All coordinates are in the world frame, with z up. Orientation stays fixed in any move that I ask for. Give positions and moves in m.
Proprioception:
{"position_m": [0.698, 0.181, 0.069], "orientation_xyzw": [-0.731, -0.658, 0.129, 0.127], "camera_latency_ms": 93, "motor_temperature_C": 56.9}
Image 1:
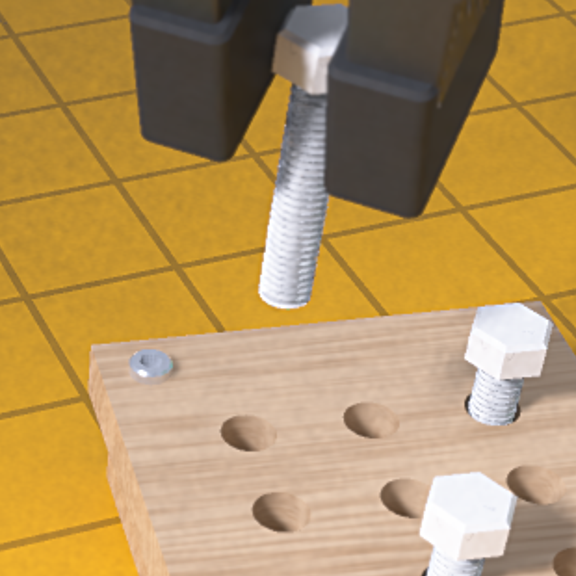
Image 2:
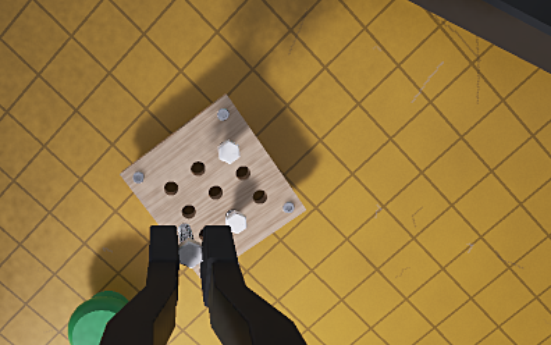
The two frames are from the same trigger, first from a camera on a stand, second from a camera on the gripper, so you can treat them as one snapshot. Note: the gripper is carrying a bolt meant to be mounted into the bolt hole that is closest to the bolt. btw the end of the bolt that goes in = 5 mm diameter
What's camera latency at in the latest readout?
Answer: 93 ms

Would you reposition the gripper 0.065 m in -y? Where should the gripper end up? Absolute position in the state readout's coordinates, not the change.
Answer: [0.698, 0.116, 0.069]
